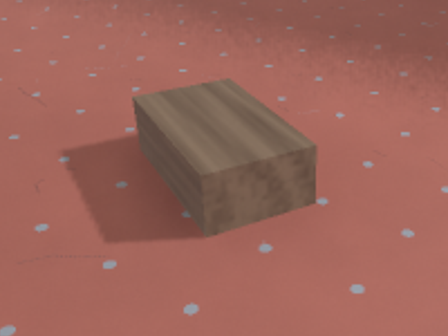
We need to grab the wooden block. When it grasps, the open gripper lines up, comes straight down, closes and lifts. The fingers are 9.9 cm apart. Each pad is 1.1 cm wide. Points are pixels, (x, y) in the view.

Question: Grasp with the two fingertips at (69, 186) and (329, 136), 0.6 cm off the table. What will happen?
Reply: It's held firmly, and lifts cleanly.
